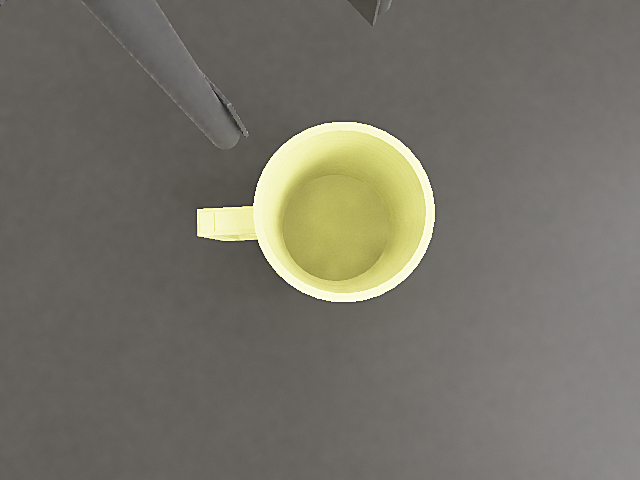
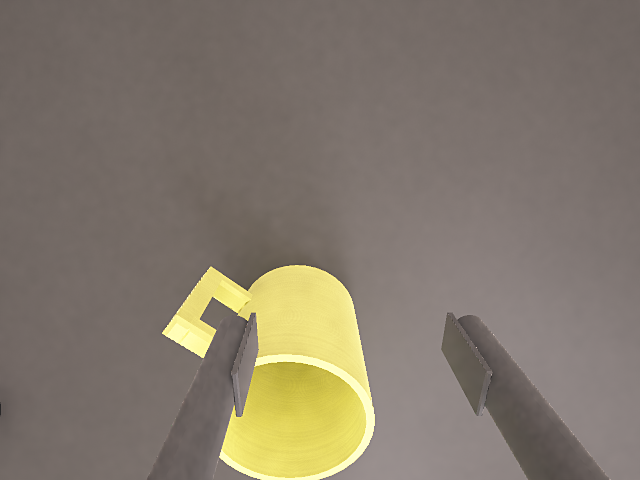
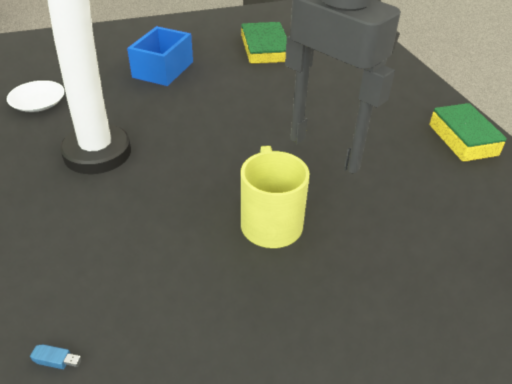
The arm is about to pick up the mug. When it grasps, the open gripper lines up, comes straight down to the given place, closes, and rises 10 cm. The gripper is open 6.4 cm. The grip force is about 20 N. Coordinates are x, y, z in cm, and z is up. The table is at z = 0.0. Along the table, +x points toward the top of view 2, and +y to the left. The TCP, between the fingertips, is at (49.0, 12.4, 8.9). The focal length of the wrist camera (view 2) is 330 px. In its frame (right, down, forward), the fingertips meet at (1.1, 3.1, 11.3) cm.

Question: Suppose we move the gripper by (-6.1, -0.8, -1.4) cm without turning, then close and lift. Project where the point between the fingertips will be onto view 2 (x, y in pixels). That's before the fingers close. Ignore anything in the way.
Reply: (360, 425)

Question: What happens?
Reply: It's held firmly, and lifts cleanly.

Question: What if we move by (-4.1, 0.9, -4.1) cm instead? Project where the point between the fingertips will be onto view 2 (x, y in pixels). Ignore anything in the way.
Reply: (323, 350)

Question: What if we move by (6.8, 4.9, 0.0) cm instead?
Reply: (178, 122)

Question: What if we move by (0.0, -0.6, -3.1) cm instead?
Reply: (357, 287)
